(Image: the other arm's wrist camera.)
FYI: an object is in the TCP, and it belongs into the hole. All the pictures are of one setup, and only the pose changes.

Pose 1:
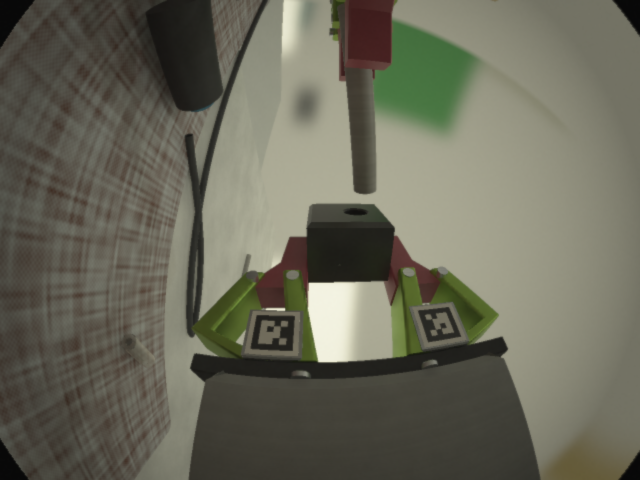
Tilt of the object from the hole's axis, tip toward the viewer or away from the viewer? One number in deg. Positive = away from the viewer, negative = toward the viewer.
14
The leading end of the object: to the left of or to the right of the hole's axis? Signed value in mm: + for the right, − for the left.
3.5
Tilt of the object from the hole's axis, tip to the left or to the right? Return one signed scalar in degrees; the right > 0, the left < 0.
4
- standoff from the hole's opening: 9.5 mm

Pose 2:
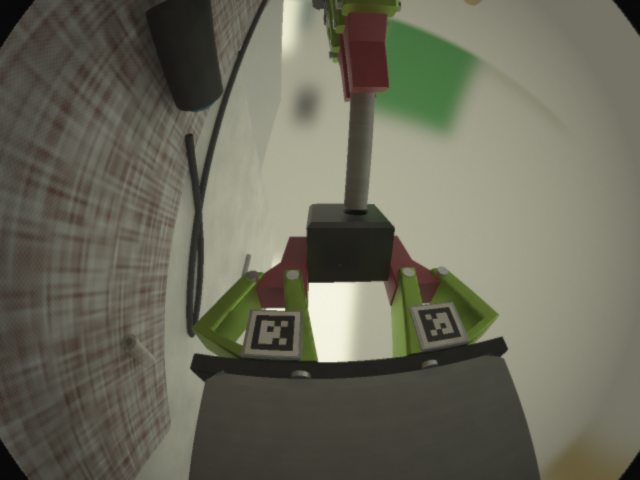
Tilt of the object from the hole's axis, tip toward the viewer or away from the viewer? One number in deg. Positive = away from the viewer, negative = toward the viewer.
-2
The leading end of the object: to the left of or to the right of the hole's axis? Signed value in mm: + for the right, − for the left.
-0.2
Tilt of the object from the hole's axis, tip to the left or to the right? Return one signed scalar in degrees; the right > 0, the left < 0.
-3
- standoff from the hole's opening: 2.5 mm

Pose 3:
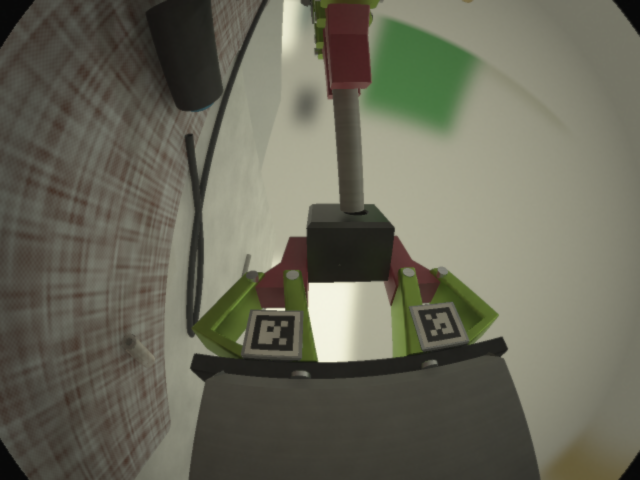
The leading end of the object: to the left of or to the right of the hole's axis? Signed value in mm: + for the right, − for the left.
-1.5
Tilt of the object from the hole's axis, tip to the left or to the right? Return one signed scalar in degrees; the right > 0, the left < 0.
4
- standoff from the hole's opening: 2.4 mm
